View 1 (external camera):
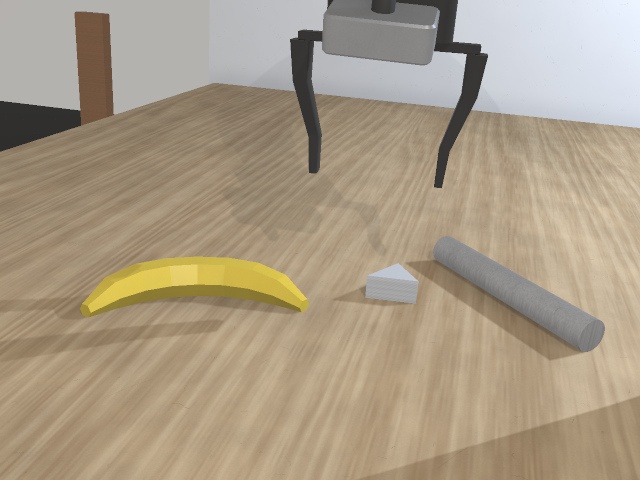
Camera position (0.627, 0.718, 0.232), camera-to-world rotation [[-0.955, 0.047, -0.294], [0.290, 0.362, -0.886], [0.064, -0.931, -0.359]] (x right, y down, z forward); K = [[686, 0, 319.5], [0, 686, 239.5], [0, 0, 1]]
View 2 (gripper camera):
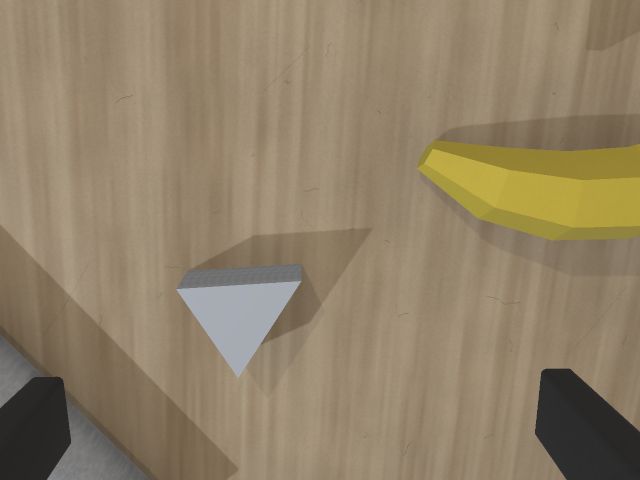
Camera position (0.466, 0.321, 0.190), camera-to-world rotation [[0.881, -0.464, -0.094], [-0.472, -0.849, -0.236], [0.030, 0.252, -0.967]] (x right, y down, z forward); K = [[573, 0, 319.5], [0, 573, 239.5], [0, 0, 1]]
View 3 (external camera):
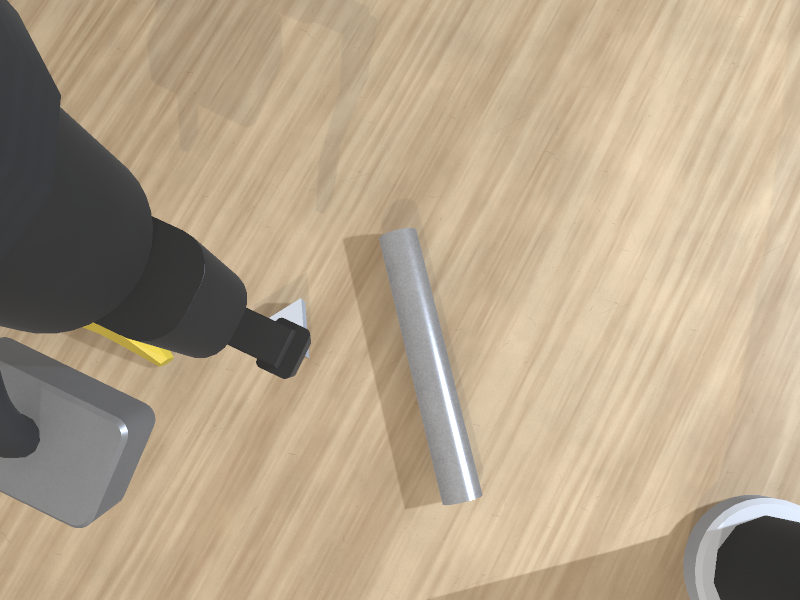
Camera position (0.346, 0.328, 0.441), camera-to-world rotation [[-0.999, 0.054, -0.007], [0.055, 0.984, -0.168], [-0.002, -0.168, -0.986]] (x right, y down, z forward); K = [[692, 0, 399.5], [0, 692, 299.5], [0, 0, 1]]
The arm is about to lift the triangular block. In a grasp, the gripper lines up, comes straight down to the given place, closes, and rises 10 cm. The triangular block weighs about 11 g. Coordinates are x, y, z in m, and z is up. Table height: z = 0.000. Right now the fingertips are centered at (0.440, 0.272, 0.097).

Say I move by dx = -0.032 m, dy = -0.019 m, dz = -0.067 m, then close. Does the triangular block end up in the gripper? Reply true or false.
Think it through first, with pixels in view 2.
Open fingertips: (103, 386) and (381, 381)
Their height above the table: 0.030 m
Way in: clear.
Between the pads: nothing. They close 0.011 m short of it.
Answer: false
